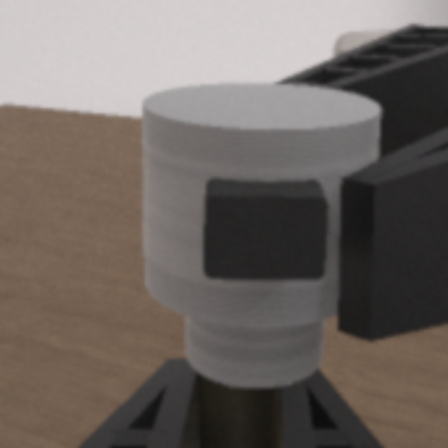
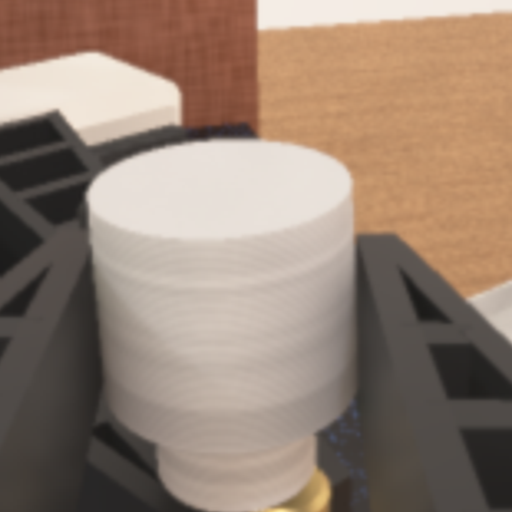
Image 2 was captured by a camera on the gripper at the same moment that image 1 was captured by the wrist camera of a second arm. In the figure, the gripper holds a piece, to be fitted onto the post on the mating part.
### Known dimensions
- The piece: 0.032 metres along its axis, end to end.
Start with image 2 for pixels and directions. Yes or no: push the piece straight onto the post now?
No. Swing the piece's tail end 3° right, pivoting on its leading end. Move the piece 4.6 mm right and 1.9 mm closer to the camera. Then slide it straight on.
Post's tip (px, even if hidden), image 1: (238, 343)
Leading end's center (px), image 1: (254, 353)
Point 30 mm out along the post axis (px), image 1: (237, 119)
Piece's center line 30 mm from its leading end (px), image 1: (261, 121)
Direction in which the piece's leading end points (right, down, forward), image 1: [-0.03, 0.97, 0.26]
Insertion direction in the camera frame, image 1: [0.00, 0.98, 0.21]
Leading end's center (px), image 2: (236, 461)
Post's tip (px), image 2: (279, 480)
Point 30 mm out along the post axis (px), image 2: (279, 220)
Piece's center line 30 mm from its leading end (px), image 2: (220, 203)
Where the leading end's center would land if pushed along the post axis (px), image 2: (236, 467)
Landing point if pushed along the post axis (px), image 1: (254, 359)

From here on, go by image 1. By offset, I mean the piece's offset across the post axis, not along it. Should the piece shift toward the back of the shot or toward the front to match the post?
Toward the back

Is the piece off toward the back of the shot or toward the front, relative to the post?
Toward the front

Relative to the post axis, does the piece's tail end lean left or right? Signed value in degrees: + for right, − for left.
2

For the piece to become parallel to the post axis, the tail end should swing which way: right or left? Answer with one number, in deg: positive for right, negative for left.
-2
